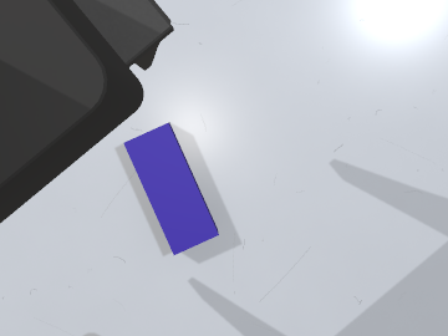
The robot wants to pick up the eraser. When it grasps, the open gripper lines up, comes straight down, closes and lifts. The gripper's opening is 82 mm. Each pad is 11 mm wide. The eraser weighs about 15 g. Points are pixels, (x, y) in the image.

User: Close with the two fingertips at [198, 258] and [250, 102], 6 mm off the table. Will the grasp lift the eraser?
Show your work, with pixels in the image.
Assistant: Way in: clear.
The fingers overlap it by 7 mm from their tips.
They meet a corner or a slope.
That's too steep for friction to hold.
Answer: No
